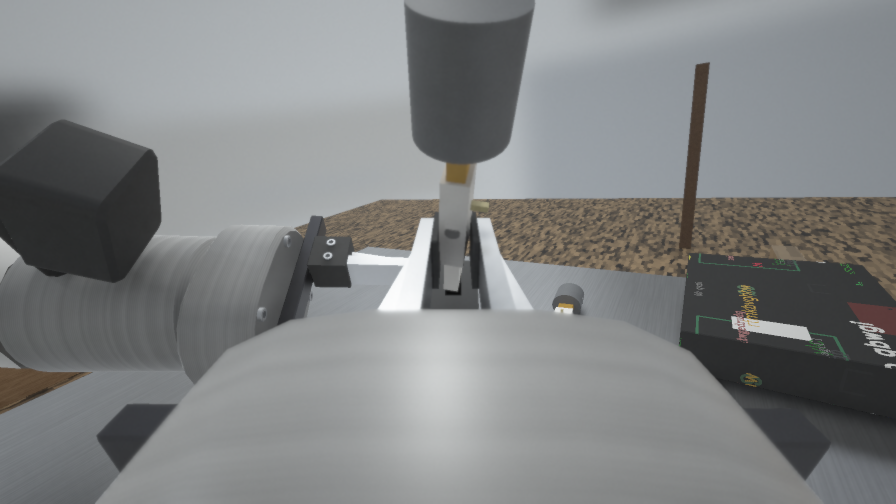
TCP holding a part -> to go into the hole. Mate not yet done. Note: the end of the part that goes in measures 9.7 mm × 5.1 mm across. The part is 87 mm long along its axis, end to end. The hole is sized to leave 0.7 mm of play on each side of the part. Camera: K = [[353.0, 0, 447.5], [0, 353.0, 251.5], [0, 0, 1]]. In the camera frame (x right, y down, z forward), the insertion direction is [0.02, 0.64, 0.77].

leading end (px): (452, 280)
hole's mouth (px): (453, 283)
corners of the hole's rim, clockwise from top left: (445, 272), (461, 272), (461, 295), (445, 295)
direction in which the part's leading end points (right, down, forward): [-0.02, 0.64, 0.77]
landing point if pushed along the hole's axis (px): (453, 295)
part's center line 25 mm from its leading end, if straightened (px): (452, 233)
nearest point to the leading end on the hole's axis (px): (453, 267)
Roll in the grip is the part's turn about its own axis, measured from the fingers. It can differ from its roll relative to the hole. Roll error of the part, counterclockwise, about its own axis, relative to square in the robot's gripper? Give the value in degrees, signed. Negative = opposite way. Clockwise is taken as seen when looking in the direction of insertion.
-10
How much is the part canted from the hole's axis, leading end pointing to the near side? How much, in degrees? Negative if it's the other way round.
0
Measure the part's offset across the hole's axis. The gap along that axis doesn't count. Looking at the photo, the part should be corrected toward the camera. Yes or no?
No
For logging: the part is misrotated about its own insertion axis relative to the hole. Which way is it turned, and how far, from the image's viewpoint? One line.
clockwise 10 degrees
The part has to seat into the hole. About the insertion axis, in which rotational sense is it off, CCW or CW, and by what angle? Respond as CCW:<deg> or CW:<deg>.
CW:10
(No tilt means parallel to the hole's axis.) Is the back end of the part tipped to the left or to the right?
right
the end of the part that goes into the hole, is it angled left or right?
left
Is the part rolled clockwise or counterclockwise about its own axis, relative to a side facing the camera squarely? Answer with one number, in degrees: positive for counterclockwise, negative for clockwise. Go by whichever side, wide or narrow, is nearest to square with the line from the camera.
-7
